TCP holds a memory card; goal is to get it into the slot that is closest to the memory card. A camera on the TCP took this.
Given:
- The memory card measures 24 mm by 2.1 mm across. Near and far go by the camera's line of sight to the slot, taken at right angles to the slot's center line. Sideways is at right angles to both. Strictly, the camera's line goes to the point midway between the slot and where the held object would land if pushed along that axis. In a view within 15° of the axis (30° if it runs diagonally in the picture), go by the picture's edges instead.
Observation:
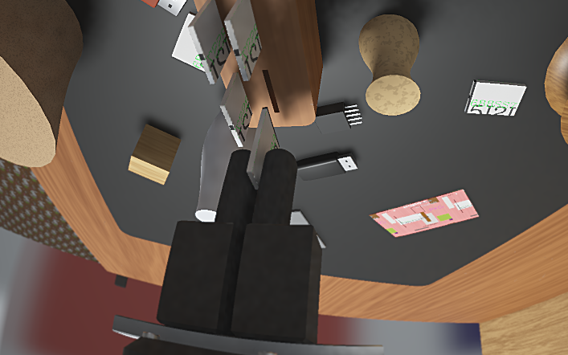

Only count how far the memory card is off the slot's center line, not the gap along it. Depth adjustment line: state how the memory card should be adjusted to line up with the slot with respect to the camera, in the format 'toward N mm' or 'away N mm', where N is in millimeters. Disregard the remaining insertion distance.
toward 9.3 mm

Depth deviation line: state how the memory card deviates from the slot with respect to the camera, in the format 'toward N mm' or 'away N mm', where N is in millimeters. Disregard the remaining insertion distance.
away 9.3 mm
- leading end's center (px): (271, 127)
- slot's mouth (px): (271, 92)
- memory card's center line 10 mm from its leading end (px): (267, 145)
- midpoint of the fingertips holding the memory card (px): (264, 160)
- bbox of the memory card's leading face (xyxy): [262, 106, 279, 146]
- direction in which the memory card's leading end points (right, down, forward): [-0.03, -0.81, 0.58]
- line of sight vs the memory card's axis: 47 deg
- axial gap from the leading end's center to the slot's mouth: 10.9 mm
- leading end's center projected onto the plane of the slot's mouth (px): (276, 109)
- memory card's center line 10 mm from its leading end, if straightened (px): (267, 146)
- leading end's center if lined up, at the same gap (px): (266, 110)
